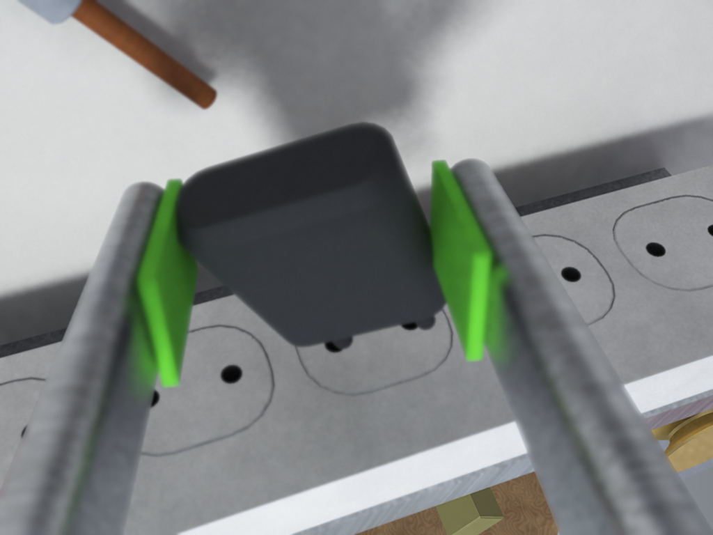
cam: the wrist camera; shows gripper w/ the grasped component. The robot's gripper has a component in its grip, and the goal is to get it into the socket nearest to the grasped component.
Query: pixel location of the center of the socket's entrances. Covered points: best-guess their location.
(372, 332)

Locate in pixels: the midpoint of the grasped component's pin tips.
(384, 331)

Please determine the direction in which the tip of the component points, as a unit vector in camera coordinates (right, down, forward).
[0.29, 0.42, 0.86]

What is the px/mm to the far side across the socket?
3.5

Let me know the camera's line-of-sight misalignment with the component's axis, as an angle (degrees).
25°

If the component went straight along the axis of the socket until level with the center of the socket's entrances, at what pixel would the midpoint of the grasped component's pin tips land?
(383, 354)

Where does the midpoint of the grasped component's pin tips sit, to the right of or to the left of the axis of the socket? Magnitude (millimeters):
right, 2.8 mm

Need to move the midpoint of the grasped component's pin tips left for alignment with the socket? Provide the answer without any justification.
yes

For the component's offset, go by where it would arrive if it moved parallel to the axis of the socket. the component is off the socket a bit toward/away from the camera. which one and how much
toward, 5.8 mm

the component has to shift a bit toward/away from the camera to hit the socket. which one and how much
away, 5.8 mm

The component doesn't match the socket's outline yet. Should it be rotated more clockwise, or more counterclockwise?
It should be rotated more counterclockwise.

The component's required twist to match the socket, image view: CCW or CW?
CCW

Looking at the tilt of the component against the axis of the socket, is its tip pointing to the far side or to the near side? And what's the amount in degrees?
far side, 14°

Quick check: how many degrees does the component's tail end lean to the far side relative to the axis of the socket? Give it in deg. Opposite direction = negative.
-14

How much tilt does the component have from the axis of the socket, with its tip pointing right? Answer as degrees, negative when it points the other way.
16

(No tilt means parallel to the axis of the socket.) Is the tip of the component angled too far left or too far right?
Too far right
